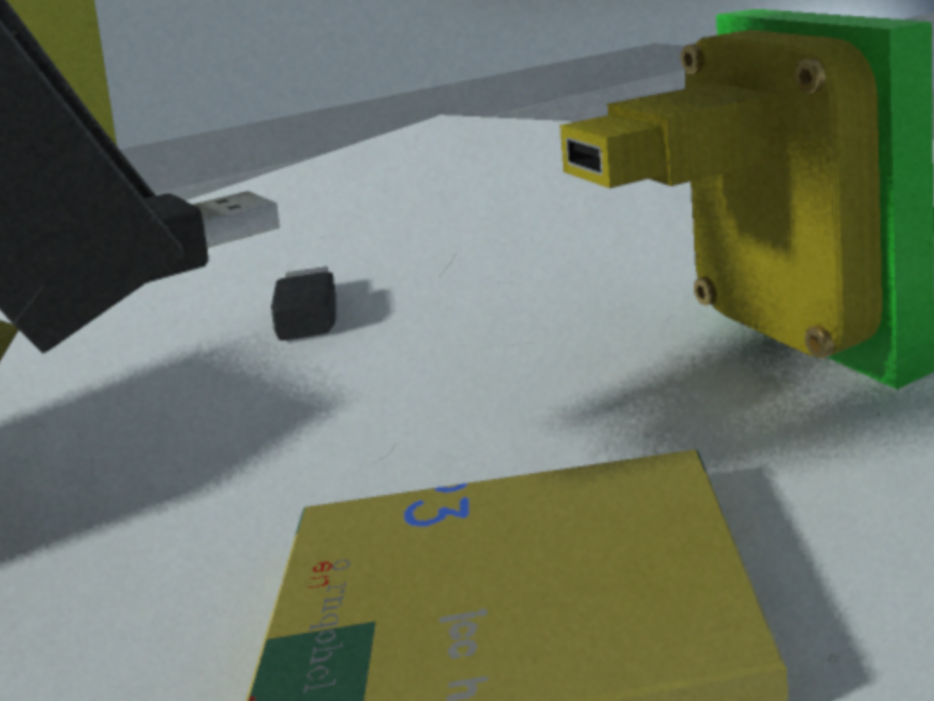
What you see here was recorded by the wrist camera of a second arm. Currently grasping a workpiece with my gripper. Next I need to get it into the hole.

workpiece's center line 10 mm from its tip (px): (202, 224)
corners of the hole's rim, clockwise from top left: (567, 139), (599, 149), (601, 173), (568, 162)
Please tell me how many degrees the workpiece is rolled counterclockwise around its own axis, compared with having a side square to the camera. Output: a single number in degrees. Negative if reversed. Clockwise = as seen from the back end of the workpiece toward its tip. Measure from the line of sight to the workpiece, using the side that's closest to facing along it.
-15.6
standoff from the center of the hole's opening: 59.7 mm
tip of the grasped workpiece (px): (264, 208)
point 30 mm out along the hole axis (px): (442, 187)
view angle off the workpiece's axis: 70.8°
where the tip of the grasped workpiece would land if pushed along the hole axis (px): (572, 142)
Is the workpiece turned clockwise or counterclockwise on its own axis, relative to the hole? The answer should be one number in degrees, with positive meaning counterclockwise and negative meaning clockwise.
0.3
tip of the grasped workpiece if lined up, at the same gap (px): (273, 226)
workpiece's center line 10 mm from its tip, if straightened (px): (200, 222)
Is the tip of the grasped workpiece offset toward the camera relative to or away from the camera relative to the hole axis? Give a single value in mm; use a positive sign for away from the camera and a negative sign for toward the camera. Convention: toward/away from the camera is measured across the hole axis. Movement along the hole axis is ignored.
3.4
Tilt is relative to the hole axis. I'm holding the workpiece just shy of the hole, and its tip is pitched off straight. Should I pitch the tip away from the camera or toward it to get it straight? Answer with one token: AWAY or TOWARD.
TOWARD
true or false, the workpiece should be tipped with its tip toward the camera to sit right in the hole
true
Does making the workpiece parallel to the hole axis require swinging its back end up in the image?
yes
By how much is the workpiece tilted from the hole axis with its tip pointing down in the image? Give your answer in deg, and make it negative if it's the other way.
-2.3
